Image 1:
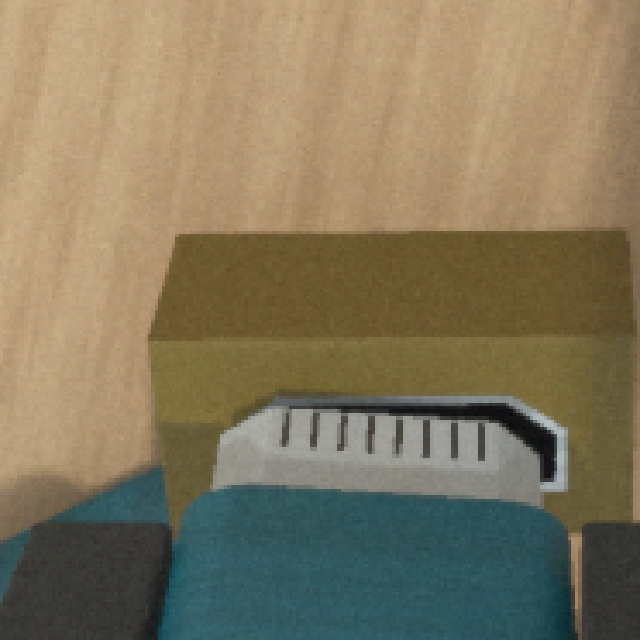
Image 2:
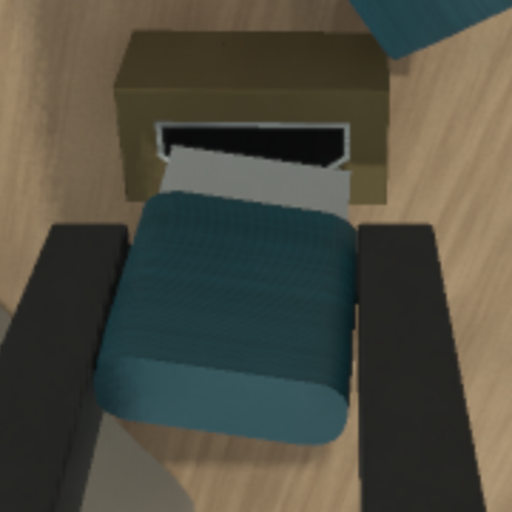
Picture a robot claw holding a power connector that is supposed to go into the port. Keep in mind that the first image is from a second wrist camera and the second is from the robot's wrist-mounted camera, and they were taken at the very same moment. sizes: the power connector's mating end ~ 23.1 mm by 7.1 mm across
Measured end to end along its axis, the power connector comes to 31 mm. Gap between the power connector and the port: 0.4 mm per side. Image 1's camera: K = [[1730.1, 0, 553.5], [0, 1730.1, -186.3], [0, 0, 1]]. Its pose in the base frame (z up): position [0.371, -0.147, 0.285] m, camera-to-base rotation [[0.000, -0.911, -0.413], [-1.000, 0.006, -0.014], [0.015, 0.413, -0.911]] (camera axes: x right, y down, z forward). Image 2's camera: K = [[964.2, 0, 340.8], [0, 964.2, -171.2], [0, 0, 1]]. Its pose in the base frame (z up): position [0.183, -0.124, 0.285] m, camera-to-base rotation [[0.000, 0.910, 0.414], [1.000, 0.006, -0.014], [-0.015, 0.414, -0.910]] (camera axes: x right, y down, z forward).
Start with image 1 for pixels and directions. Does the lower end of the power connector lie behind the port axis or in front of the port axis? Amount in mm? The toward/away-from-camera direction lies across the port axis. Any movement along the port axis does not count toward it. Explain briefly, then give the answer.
Image 1: leading end at [380, 450], port at [397, 444]
Image 2: leading end at [259, 177], port at [253, 150]
Let g be the gap along the axis, d the offset away from image 1's camera, and s the offset to the right in image 1
s ≈ -1.2 mm
In image 1 it looks 0.5 mm out along the axis: 0.7 g + 0.71 d = 0.5
In image 2 it looks 3.3 mm out along the axis: 0.69 g - 0.73 d + 0.02 s = 3.3
Solving: g = 2.7 mm, d = -2.0 mm
Answer: in front, 2.0 mm

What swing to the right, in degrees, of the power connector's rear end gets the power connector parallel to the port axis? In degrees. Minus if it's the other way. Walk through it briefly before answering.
Leading end at [380, 450]
10 mm back along its center line: [374, 560]
If it were straight, that would be at [369, 560]
The difference has a component of 5.3 px to the right
At about 14.83 px/mm, that's 5.3 / 14.83 = 0.4 mm
Its rear end leans asin(0.4 / 10) = 2° that way, so its leading end points to the left
Answer: -2

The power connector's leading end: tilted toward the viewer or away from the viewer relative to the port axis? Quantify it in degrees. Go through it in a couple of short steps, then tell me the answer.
If it were straight, the power connector would be seen about 45° from end-on
It's seen about 44° from end-on
Its rear end leans 45 - 44 = 1° toward the viewer, so its leading end points away from the viewer
Answer: away, 1 degree

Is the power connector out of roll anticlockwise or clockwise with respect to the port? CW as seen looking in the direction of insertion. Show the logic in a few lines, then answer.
Across its leading end, its midline runs from [220, 439] to [537, 460]
Matched to the port, that would run from [221, 456] to [539, 444]
So it's rolled about 8° clockwise
Answer: clockwise
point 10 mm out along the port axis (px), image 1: [387, 551]
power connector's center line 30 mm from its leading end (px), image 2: [221, 396]
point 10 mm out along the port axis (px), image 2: [245, 208]
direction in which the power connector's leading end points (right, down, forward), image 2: [0.05, -0.42, 0.91]
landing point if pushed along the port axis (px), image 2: [261, 162]
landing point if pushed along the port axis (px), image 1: [383, 422]

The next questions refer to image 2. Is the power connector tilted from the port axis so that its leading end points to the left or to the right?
right

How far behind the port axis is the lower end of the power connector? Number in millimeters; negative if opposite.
2.0

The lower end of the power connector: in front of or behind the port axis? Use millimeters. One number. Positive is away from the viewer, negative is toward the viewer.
2.0
